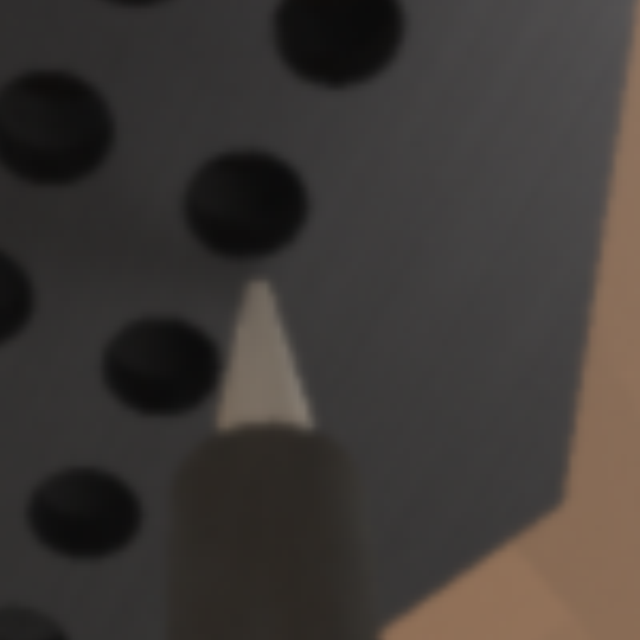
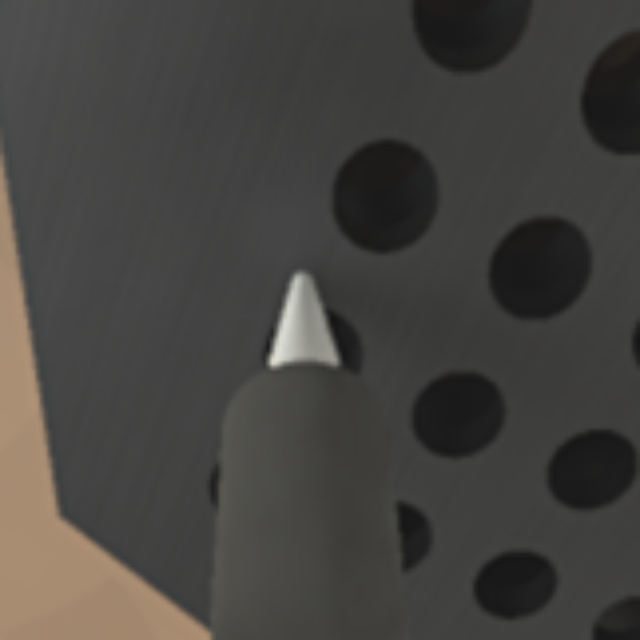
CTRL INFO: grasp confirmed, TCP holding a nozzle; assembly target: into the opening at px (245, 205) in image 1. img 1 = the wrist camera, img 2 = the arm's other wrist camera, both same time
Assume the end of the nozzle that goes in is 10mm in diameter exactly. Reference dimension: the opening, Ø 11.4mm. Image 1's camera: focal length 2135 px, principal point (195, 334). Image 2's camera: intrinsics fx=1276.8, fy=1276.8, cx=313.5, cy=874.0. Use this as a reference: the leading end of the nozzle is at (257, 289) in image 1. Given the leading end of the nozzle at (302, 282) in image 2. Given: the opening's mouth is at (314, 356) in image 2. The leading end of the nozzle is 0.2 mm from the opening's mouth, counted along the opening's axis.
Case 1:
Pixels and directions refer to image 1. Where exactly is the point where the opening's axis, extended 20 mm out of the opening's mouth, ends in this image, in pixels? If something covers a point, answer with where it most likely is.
(252, 325)
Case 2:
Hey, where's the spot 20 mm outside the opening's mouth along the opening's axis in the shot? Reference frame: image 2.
(315, 450)
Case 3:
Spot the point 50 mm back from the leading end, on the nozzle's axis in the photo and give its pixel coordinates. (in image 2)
(307, 552)
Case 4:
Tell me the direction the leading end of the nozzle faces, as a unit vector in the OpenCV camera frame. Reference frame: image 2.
[-0.01, -0.76, 0.65]
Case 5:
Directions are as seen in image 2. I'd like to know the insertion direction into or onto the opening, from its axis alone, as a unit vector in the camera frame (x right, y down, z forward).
[-0.01, -0.76, 0.65]
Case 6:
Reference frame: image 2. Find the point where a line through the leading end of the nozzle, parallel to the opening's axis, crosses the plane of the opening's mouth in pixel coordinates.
(302, 281)
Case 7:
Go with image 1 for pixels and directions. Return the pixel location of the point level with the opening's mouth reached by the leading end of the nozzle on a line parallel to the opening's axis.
(257, 288)
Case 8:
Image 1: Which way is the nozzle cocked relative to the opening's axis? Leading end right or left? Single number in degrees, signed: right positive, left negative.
0.4
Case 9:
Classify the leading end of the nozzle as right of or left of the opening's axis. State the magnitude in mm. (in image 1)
Right, 1 mm
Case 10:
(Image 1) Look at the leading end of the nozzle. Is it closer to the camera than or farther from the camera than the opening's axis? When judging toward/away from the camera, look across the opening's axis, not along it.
Farther
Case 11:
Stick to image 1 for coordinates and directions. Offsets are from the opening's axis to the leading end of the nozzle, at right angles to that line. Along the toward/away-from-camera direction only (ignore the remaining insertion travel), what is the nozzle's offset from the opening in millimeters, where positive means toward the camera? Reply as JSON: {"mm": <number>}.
{"mm": -9}
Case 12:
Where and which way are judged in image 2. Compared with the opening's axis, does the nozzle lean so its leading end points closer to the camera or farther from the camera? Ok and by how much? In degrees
0.0 degrees
